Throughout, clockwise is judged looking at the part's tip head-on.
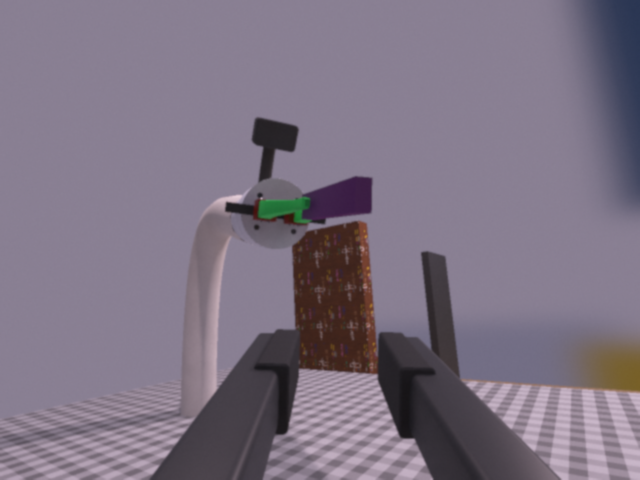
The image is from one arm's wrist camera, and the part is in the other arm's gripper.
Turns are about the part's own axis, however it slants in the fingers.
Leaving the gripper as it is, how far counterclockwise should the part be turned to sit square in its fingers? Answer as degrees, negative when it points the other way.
-5.0

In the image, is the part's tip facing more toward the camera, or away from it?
toward
